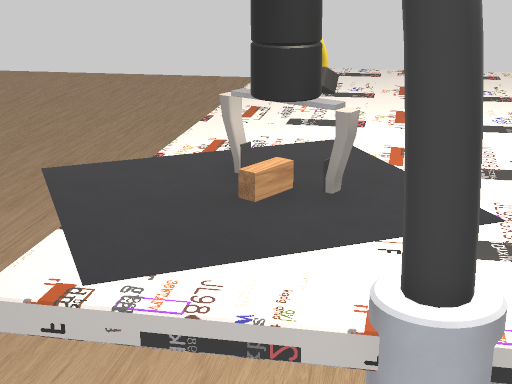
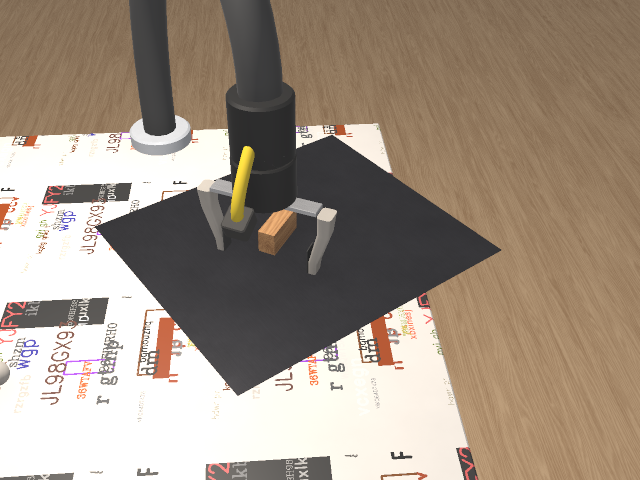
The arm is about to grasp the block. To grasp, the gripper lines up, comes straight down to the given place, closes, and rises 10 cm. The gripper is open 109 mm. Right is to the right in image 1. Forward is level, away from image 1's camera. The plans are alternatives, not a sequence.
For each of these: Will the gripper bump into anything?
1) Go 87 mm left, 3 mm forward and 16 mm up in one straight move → Yes
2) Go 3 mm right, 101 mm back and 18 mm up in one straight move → Yes
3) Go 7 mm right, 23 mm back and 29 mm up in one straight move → No
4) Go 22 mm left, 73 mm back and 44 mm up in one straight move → No
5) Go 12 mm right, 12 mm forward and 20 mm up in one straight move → No
